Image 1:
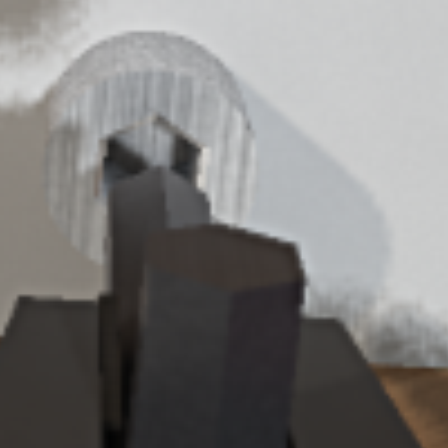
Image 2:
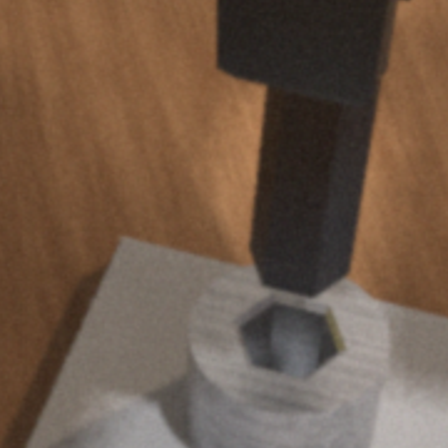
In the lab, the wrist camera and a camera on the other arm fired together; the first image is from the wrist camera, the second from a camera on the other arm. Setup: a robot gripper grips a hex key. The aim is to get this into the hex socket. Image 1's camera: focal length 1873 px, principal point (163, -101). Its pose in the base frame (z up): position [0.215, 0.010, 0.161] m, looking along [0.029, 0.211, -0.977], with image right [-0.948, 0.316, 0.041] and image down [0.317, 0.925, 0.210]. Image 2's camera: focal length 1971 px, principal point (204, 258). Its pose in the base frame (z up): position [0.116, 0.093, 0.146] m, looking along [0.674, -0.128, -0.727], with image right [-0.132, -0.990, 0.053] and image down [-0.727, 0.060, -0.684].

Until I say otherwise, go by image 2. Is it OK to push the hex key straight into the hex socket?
Yes. It's lined up and straight, so push it straight in.
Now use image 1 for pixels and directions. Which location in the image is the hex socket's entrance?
(150, 174)
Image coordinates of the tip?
(155, 215)
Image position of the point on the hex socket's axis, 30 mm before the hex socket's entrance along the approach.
(166, 332)
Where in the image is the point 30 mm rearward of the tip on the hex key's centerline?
(173, 393)
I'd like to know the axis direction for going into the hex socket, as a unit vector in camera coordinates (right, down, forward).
[-0.04, -0.21, 0.98]
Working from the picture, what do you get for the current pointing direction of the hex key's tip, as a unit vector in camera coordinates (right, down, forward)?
[-0.04, -0.21, 0.98]
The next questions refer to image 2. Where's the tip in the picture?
(298, 265)
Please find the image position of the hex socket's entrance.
(289, 334)
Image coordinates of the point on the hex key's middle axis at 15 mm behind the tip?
(315, 136)
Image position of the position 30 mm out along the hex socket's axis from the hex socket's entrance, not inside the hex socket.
(322, 80)
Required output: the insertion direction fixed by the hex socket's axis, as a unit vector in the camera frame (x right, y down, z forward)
[-0.05, 0.68, 0.73]
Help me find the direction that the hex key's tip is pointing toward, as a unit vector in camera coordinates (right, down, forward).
[-0.06, 0.68, 0.73]
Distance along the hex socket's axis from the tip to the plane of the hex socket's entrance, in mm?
9.1 mm
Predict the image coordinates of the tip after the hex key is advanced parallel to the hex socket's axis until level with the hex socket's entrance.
(289, 335)
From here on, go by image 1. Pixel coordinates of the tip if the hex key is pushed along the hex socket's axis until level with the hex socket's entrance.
(151, 173)
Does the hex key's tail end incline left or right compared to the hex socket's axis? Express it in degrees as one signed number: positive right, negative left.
0
